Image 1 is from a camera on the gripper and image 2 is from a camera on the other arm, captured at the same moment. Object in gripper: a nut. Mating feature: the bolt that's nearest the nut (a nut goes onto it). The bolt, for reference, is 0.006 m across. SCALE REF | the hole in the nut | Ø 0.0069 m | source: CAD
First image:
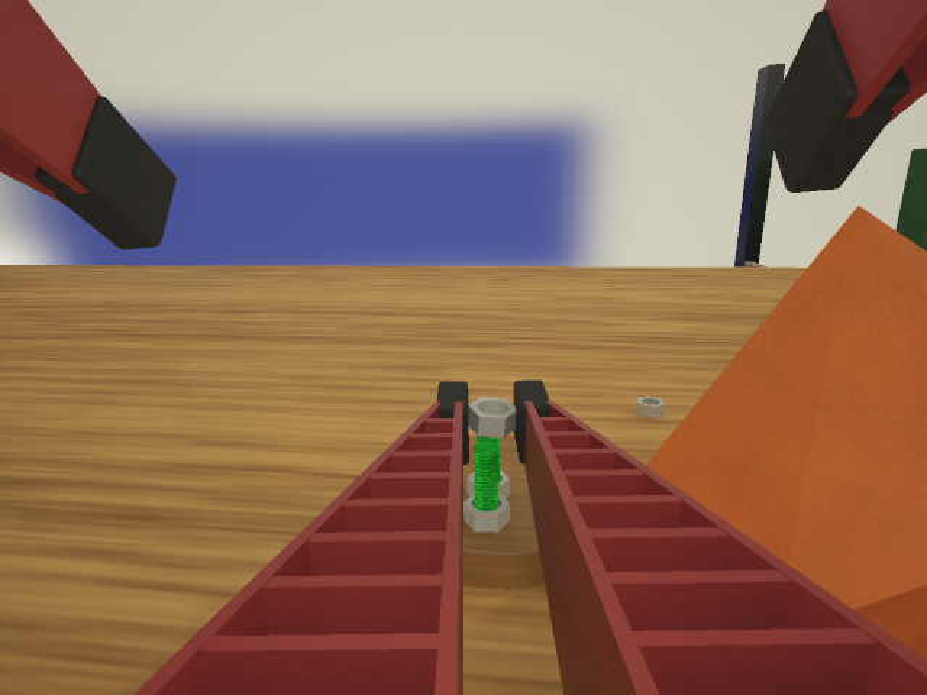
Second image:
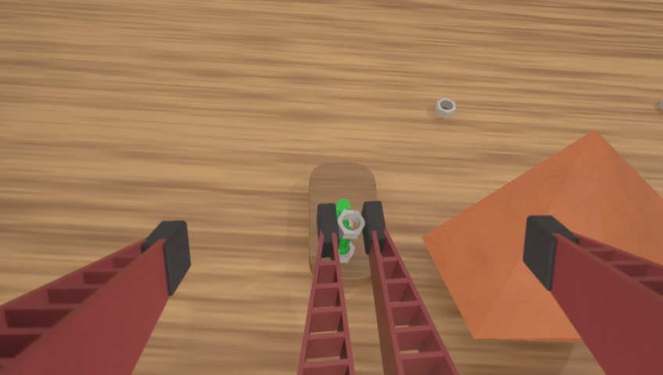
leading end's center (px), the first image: (491, 427)
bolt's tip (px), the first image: (486, 446)
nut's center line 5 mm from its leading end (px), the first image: (493, 407)
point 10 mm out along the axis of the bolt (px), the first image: (486, 406)
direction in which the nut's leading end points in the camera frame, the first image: [-0.06, 0.93, 0.37]
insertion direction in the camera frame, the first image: [0.02, 0.96, 0.29]
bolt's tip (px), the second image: (344, 230)
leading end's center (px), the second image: (349, 227)
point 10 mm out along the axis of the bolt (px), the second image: (346, 217)
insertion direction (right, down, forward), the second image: [-0.06, 0.55, 0.83]
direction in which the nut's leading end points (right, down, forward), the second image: [-0.14, 0.47, 0.87]
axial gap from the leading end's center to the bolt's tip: 5.8 mm
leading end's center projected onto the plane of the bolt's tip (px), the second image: (347, 234)
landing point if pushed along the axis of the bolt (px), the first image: (491, 450)
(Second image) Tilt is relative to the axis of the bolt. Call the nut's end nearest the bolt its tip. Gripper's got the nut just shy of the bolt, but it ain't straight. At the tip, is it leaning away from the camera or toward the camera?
Away
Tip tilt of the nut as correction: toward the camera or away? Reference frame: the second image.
As correction, the tip should be tilted 4° toward the camera.
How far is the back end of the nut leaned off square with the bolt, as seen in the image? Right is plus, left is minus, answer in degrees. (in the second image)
5°
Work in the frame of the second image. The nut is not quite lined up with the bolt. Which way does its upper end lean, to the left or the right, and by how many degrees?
To the right, 5°
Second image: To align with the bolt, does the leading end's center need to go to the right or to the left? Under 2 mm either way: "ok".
ok
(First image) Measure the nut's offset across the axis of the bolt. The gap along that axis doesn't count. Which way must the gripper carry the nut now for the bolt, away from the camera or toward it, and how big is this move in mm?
Away from the camera, 2.1 mm.
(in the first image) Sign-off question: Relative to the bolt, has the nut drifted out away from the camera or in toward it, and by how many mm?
In toward the camera, 2.1 mm
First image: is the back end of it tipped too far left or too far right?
right
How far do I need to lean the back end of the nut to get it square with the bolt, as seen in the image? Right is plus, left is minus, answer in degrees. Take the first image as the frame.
-4°
